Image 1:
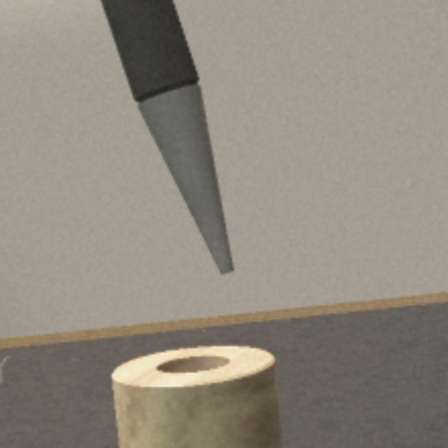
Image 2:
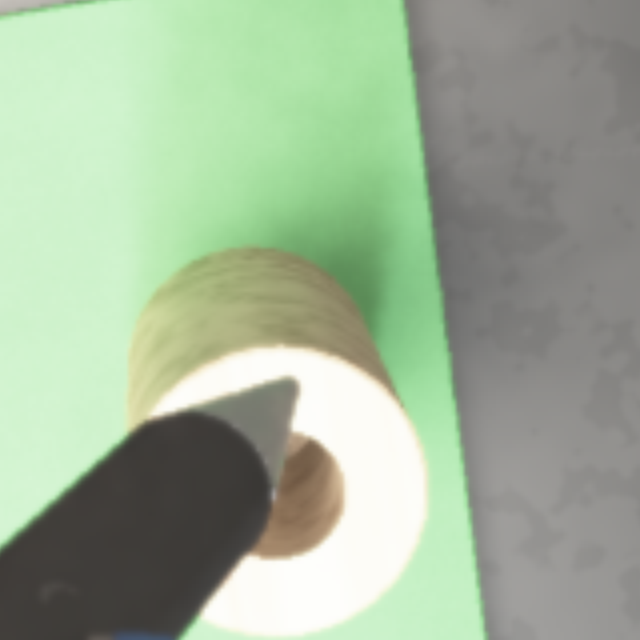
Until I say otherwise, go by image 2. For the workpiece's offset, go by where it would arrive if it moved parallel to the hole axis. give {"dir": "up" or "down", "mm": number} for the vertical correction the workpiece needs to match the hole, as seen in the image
{"dir": "down", "mm": 12.2}

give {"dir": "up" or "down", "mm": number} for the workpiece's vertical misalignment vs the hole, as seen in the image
{"dir": "up", "mm": 12.2}

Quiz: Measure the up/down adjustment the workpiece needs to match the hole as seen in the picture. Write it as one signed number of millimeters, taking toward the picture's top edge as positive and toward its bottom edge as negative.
-12.2 mm

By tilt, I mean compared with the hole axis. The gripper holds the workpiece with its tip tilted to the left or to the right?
The tip is tilted to the right.

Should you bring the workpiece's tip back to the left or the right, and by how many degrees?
The left, 16°
